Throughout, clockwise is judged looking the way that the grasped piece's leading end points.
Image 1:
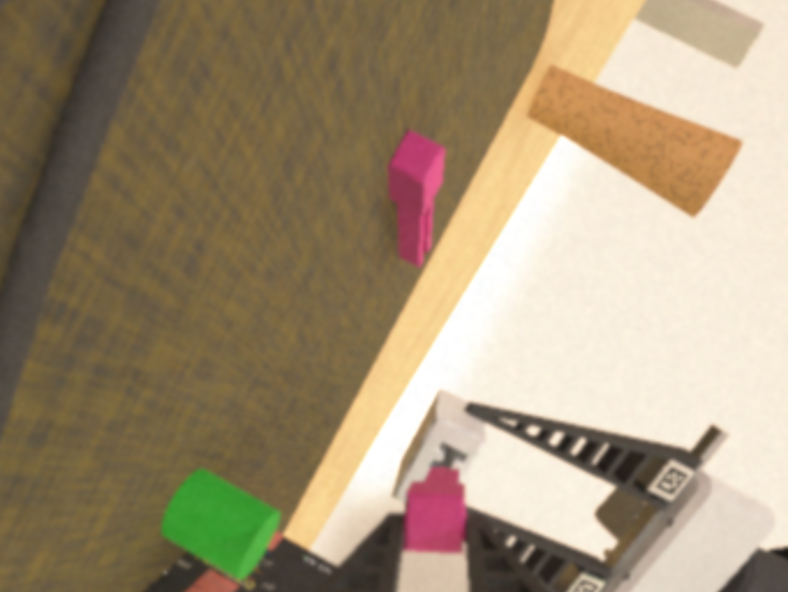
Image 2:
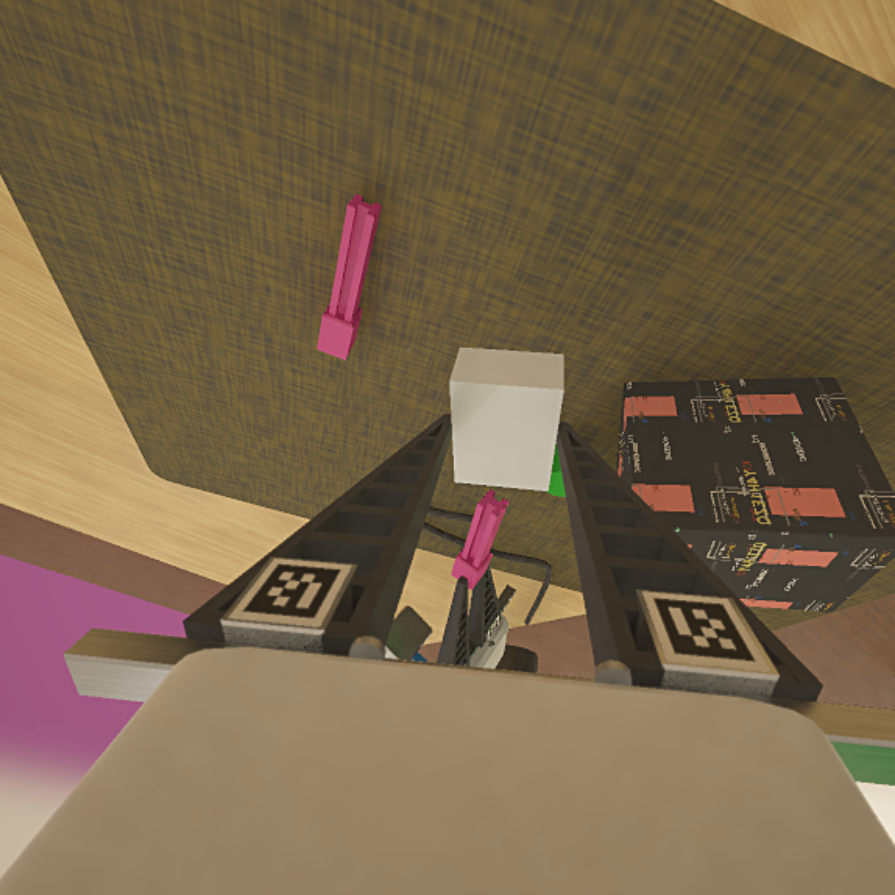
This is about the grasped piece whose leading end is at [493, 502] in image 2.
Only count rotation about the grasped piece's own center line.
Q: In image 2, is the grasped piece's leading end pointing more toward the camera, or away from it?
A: toward

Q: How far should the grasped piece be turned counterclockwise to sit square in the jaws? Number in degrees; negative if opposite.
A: 0.3

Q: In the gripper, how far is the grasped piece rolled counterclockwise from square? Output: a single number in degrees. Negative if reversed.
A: -0.3
